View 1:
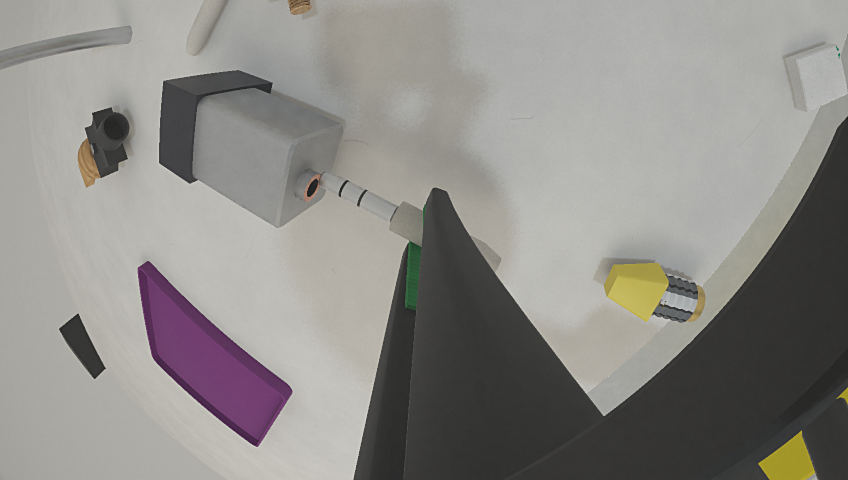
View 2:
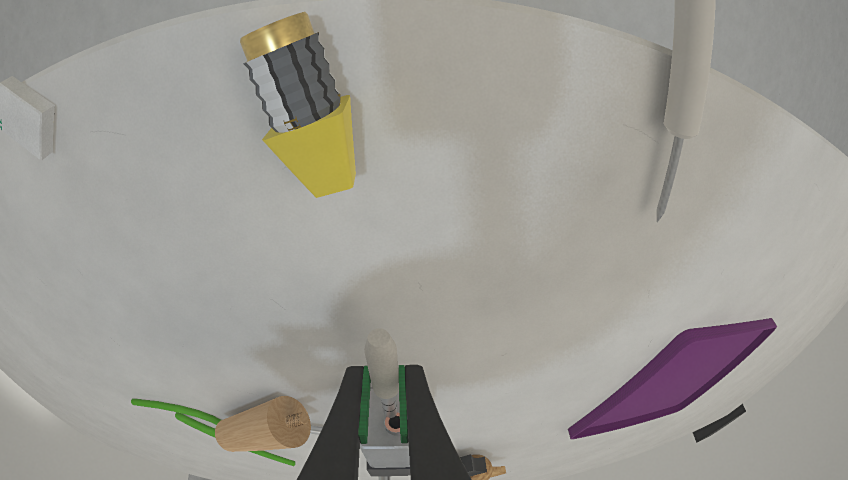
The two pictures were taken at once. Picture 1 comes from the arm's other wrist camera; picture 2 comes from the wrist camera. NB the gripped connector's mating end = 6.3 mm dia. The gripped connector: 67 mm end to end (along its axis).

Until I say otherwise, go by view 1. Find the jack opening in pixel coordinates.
(312,187)
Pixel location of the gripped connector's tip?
(322,177)
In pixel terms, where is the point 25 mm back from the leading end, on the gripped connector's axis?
(383,208)
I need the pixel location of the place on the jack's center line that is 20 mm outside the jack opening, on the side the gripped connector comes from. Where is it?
(362,213)
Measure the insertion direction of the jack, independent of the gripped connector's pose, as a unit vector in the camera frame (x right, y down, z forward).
[-0.89, -0.46, 0.05]
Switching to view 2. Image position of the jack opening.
(395,422)
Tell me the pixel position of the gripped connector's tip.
(390,412)
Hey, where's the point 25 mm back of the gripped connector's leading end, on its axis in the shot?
(387,391)
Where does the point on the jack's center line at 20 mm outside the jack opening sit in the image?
(393,407)
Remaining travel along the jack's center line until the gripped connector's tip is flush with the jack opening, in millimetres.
0.2 mm
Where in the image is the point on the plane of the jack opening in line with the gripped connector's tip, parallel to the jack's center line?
(390,412)
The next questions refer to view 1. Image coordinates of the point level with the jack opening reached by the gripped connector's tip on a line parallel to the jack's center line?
(321,177)
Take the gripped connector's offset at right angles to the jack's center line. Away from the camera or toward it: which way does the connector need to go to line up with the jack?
toward
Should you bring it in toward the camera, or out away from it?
In toward the camera
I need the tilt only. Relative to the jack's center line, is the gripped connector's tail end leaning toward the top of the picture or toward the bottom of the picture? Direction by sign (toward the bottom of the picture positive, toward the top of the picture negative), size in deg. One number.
0
